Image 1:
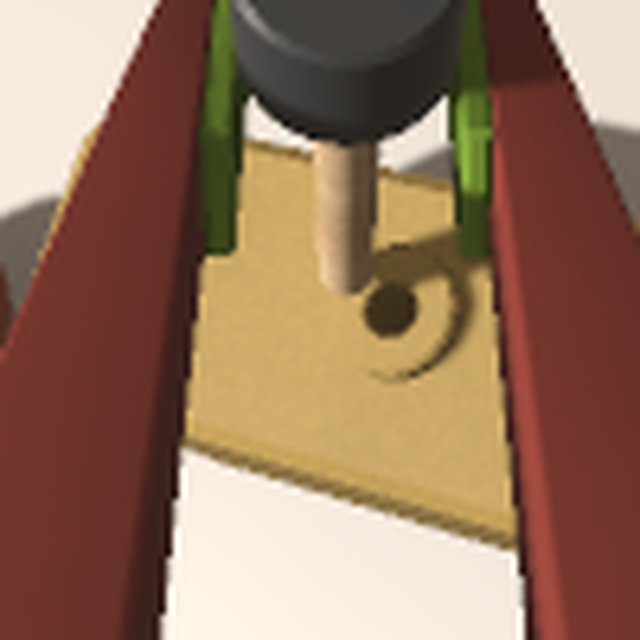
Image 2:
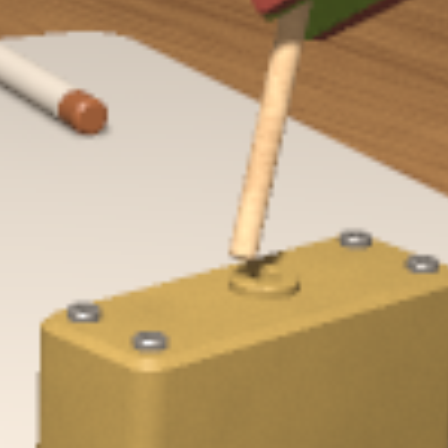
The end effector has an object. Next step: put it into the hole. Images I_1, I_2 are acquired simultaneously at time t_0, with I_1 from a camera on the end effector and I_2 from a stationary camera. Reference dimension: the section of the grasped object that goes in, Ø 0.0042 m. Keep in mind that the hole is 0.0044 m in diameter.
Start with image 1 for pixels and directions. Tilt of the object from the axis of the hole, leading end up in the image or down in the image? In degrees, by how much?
down, 1 degree
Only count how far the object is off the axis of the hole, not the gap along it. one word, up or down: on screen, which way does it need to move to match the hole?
down
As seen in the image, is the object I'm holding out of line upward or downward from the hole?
upward
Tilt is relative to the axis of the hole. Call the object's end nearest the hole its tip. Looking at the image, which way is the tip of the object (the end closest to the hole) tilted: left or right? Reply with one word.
left
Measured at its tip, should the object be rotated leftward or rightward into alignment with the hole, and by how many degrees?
Rightward, 24°
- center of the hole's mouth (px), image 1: [391, 308]
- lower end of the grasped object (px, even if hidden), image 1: [346, 271]
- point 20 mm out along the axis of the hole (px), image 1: [280, 238]
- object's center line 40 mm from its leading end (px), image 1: [347, 69]
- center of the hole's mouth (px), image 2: [264, 275]
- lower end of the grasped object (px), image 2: [241, 259]
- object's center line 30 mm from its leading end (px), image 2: [284, 58]
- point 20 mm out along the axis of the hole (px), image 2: [271, 144]
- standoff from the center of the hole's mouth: 2.7 mm
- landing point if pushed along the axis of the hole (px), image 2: [241, 277]
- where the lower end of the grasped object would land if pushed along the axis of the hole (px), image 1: [360, 280]
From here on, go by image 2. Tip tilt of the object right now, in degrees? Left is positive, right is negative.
+9°
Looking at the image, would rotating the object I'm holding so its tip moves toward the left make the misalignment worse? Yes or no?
Yes
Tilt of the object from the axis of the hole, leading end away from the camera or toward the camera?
toward
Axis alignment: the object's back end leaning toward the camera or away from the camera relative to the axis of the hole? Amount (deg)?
away, 22 degrees
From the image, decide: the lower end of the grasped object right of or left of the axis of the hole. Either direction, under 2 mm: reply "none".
left
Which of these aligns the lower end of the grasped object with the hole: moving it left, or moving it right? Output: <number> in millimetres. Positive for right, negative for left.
3.4
